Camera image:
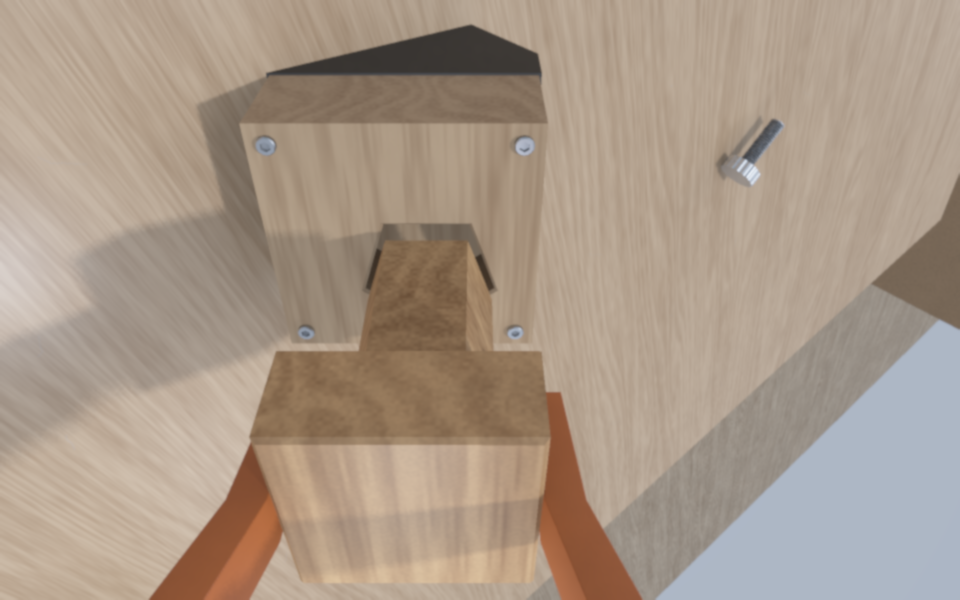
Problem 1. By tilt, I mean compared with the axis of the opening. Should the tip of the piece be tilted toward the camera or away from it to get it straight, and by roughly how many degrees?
Away from the camera, 2°
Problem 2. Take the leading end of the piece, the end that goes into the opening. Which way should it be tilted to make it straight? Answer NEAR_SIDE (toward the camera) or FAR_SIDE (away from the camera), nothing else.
FAR_SIDE
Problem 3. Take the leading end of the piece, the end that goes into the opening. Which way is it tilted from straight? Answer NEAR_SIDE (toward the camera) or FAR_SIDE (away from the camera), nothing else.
NEAR_SIDE
